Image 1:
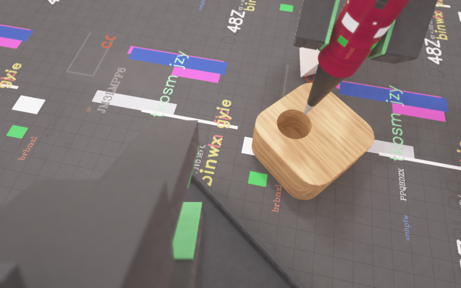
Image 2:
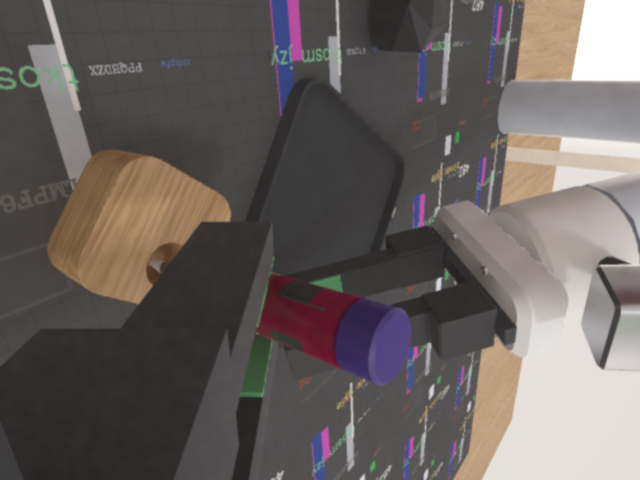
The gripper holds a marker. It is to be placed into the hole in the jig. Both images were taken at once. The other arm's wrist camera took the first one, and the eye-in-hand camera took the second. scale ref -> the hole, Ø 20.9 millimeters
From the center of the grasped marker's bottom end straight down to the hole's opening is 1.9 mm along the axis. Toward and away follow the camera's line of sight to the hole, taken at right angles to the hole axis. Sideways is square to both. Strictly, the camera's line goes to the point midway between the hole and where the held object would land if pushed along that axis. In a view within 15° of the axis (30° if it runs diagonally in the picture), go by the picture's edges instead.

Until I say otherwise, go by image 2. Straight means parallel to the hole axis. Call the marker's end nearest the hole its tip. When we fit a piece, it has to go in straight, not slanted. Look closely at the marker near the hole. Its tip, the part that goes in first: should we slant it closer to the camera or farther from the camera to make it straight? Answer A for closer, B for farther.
A

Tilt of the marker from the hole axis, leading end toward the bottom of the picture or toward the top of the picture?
Down

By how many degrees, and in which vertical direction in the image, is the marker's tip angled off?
3° down

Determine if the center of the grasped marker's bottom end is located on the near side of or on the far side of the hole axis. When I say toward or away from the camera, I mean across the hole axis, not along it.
Near side

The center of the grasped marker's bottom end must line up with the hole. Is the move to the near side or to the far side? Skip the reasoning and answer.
Far side
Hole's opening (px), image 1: (294, 123)
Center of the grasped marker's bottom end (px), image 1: (305, 112)
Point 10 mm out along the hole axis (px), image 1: (298, 114)
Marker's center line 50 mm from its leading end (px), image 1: (342, 53)
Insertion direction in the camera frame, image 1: [-0.01, 0.45, 0.89]
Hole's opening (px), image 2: (169, 266)
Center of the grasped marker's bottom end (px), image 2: (151, 262)
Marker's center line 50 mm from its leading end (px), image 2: (228, 289)
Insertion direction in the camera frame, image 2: [-0.77, -0.22, 0.60]
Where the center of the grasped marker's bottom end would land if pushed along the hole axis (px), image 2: (149, 261)
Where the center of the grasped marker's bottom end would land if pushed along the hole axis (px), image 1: (304, 114)
